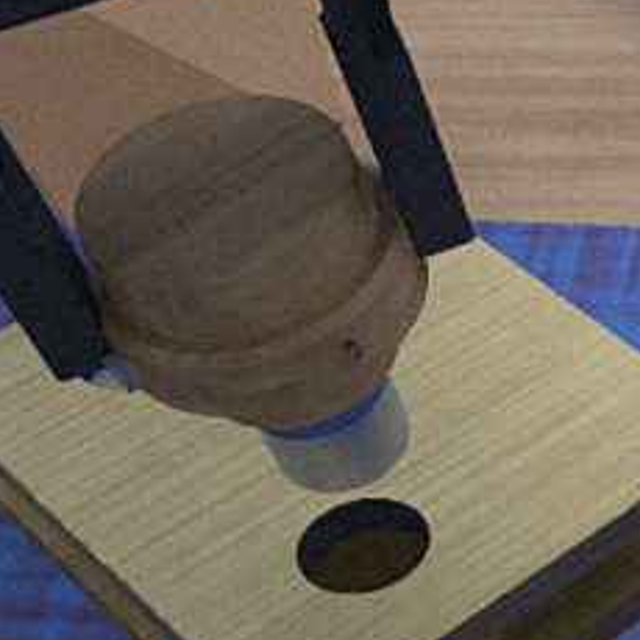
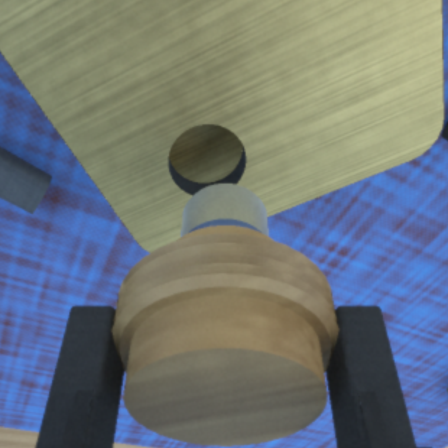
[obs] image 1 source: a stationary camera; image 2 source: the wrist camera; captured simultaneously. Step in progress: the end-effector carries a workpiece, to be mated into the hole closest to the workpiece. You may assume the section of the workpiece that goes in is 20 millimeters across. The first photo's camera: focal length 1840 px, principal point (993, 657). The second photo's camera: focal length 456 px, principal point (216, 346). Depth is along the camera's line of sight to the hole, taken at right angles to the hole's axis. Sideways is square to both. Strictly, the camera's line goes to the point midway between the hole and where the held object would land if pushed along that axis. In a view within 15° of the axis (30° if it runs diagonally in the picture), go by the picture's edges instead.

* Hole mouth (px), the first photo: (363, 545)
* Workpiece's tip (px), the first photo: (345, 443)
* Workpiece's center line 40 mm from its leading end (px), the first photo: (243, 242)
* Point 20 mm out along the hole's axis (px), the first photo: (331, 454)
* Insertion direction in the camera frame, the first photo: [-0.03, 0.63, 0.78]
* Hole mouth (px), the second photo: (207, 163)
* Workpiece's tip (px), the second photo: (224, 218)
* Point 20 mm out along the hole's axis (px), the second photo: (213, 208)
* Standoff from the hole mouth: 22 mm
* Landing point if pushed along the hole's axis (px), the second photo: (216, 167)
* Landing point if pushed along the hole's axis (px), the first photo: (380, 545)
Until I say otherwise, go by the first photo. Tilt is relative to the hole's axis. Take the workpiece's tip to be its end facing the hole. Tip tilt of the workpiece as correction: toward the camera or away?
As correction, the tip should be tilted 3° toward the camera.
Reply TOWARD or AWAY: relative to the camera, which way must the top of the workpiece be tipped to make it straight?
AWAY
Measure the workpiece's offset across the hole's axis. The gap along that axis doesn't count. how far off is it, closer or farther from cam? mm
closer, 1 mm
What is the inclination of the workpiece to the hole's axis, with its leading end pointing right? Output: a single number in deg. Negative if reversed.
6
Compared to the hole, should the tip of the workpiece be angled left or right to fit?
Left.
